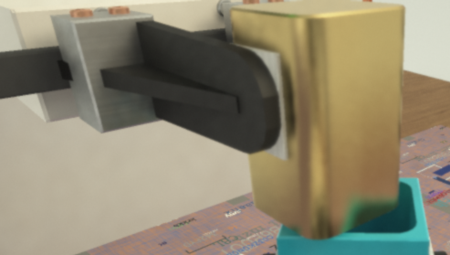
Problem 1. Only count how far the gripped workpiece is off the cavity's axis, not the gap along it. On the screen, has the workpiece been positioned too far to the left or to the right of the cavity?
It has been positioned too far to the left.
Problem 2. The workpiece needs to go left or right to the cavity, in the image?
Right
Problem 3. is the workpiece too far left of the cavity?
yes
